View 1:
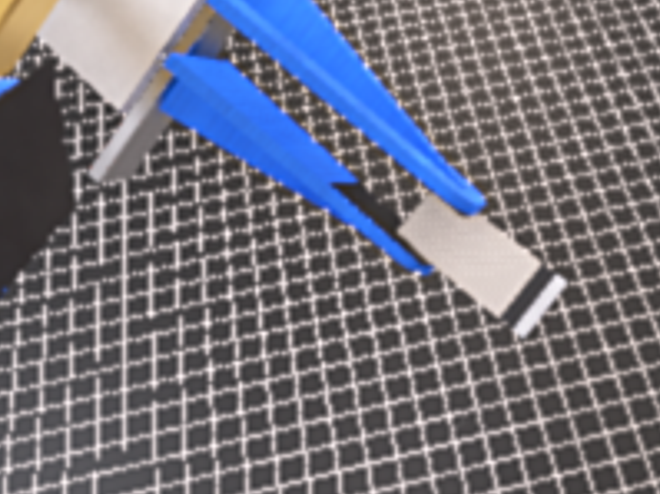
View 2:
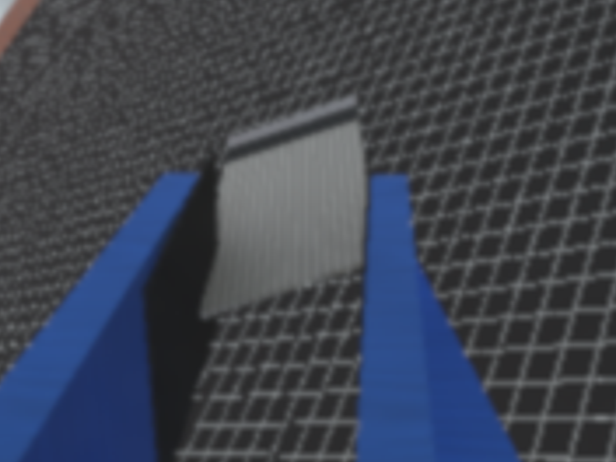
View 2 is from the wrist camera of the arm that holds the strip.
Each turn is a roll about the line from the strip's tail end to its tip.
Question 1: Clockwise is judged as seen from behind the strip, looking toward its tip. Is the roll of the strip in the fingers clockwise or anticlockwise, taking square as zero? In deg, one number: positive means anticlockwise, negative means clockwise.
18.8

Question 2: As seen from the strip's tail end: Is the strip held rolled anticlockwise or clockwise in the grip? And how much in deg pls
18.8 degrees anticlockwise
